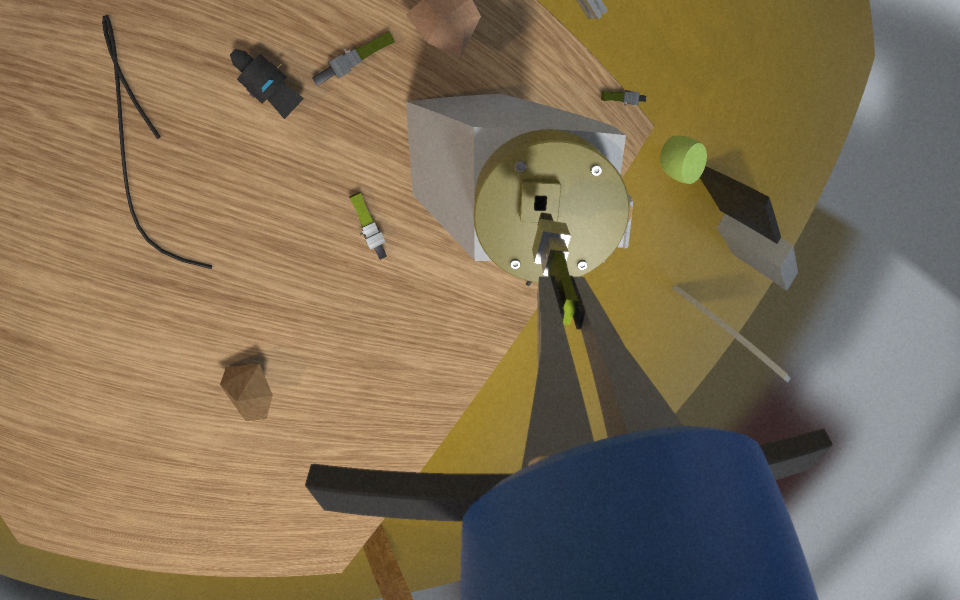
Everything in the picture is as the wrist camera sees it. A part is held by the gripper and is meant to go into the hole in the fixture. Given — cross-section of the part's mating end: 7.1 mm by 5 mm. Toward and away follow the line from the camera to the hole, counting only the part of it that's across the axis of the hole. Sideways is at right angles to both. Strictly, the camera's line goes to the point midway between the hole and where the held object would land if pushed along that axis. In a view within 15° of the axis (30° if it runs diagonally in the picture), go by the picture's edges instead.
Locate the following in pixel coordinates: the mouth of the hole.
(540, 203)
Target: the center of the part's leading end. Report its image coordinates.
(544, 219)
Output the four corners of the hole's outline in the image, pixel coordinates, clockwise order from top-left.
(535, 195), (546, 196), (545, 210), (534, 210)
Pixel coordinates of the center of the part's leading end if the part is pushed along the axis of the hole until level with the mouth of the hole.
(540, 206)
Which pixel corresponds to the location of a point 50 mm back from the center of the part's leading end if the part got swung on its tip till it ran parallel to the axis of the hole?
(563, 284)
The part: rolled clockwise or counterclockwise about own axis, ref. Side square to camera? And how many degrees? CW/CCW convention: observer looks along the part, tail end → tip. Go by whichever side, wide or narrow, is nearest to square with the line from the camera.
clockwise, 27°
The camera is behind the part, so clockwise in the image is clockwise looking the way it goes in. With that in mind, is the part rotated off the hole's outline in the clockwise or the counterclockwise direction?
It's rotated off in the clockwise direction.
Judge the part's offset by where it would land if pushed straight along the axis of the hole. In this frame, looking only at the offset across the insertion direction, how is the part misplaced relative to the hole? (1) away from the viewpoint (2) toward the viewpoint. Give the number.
1
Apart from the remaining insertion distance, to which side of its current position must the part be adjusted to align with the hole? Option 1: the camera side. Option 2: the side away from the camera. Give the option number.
1
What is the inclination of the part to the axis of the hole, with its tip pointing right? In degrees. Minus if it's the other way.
+1
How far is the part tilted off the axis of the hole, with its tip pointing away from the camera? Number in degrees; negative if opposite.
-1
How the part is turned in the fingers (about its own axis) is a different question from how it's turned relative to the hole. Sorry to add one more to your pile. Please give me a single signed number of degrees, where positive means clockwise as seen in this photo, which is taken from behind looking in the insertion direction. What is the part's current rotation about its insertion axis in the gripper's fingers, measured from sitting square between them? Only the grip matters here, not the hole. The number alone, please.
9
